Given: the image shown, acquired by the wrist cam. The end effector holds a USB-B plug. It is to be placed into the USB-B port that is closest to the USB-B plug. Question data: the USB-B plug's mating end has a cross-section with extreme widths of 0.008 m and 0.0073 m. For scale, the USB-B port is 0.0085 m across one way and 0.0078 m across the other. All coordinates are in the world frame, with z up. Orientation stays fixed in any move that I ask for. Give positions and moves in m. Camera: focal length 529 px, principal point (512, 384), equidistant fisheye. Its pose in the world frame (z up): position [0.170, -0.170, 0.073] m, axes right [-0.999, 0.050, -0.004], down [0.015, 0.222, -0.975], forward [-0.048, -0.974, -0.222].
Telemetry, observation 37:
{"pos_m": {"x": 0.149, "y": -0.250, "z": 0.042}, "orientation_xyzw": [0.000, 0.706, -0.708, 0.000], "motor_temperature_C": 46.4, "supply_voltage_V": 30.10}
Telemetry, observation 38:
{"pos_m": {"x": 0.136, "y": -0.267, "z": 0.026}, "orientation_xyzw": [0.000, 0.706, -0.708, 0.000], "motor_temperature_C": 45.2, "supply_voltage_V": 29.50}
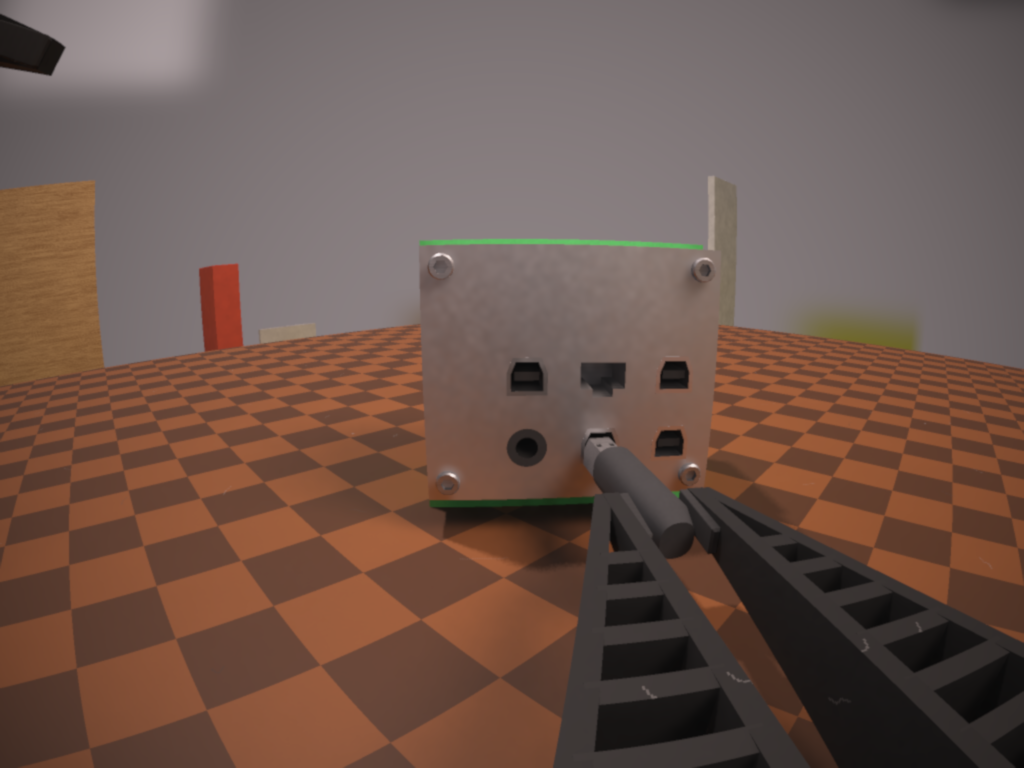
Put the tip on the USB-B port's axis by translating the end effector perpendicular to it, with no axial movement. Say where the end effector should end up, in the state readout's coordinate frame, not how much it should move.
{"x": 0.135, "y": -0.267, "z": 0.027}
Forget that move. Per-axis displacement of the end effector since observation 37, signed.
{"x": -0.013, "y": -0.017, "z": -0.016}
